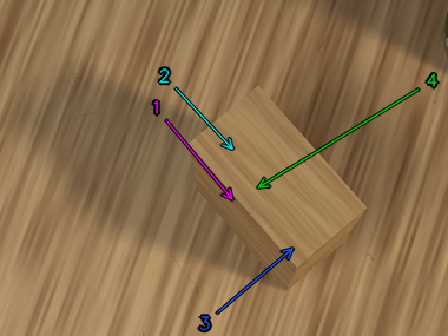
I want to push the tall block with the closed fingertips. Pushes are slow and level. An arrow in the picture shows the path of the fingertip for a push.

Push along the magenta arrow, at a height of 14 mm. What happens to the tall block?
It slides, and turns counterclockwise by about 10° (seen from above).
